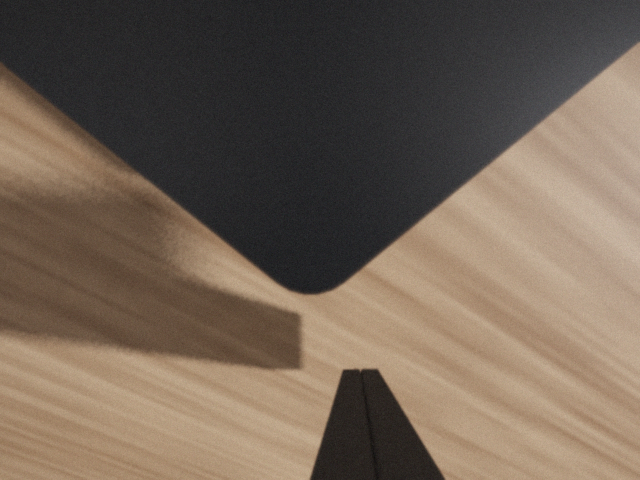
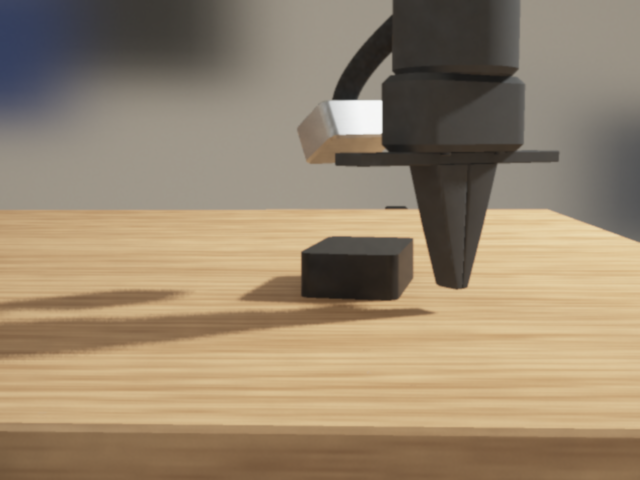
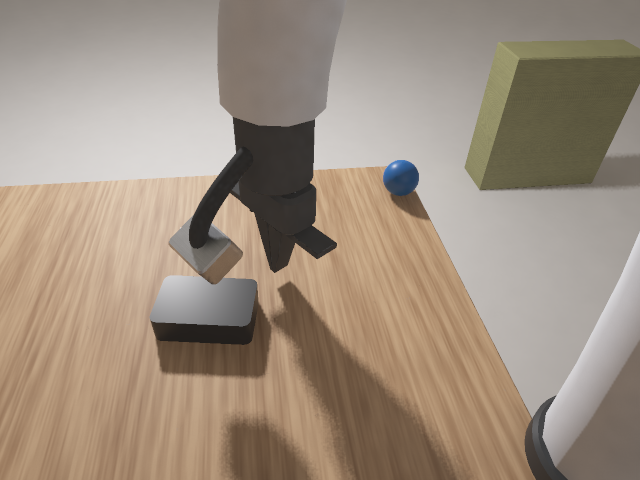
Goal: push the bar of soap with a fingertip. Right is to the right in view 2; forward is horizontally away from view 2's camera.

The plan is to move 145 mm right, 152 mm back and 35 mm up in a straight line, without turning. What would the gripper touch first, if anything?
Nothing
